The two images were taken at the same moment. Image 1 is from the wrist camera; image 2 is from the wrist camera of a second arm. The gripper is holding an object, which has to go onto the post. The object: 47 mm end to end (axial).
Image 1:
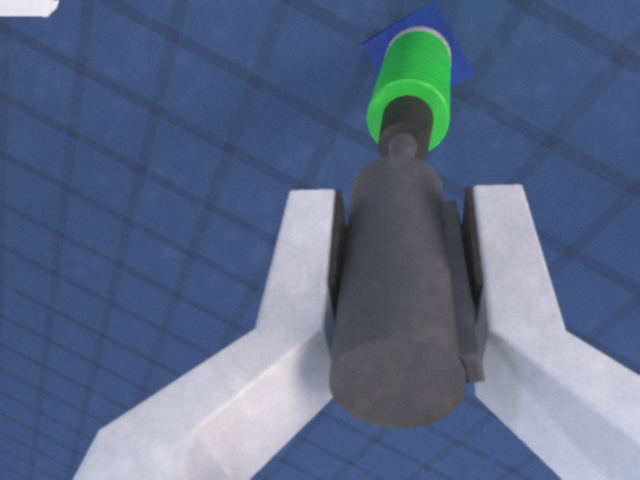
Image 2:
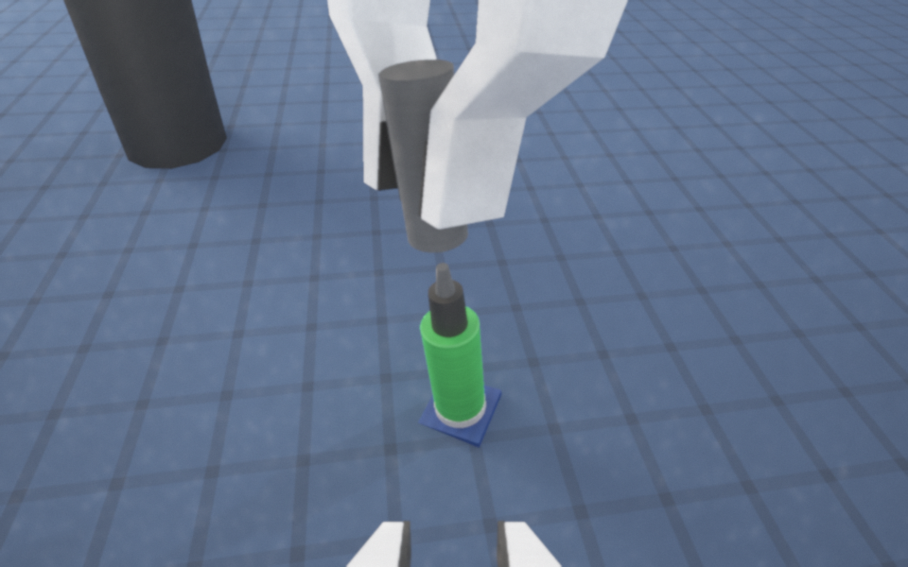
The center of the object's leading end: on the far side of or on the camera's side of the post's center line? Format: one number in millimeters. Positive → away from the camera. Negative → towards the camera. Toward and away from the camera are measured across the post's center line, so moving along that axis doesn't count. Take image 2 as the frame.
0.4
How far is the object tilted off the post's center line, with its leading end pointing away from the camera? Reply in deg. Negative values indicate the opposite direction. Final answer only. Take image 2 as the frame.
-5.4
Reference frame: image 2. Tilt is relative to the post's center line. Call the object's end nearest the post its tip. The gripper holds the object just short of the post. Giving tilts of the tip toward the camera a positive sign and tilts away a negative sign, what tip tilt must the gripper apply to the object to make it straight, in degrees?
-5.4°
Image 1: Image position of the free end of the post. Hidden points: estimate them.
(399,167)
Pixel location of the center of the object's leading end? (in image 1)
(396,194)
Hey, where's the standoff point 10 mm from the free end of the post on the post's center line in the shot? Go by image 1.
(395,189)
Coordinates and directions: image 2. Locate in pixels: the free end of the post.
(442,266)
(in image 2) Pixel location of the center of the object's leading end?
(438,236)
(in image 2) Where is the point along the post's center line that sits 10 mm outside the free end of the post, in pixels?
(438,241)
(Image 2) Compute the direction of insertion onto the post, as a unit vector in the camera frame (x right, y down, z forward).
[0.08, 0.73, 0.68]
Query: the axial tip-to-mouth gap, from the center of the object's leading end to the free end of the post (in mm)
11.6 mm
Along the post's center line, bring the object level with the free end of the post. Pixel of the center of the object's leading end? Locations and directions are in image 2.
(441,266)
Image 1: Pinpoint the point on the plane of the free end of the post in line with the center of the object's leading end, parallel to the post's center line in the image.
(401,167)
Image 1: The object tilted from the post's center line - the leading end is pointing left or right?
Left
